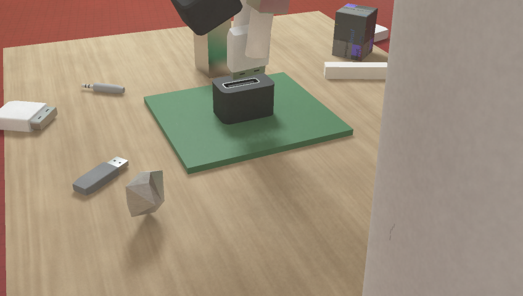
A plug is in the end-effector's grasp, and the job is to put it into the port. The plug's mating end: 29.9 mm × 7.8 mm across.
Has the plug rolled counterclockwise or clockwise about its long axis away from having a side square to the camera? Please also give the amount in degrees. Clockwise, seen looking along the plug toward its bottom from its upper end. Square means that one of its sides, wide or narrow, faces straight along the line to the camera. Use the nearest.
counterclockwise, 24.3°

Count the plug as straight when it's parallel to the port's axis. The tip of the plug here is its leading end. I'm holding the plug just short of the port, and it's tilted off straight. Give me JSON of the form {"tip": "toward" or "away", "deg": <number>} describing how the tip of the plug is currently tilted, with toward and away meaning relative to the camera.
{"tip": "away", "deg": 13.4}

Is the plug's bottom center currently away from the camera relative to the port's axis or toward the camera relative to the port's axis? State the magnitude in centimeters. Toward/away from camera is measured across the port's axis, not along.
toward, 0.77 cm

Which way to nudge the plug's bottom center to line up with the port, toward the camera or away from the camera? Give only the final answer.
away

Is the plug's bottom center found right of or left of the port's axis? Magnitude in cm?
right, 0.55 cm

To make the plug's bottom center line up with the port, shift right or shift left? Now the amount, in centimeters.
left, 0.55 cm
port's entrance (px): (241,83)
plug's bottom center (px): (247,73)
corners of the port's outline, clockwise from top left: (222,84), (255,78), (259,82), (226,88)
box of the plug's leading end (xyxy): [229, 67, 265, 80]
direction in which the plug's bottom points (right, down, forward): [-0.05, 0.70, 0.71]
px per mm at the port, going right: 1.2
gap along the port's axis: 1.21 cm
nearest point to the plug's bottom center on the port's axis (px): (241,70)
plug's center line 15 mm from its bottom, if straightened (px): (247,56)
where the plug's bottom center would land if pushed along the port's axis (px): (247,86)
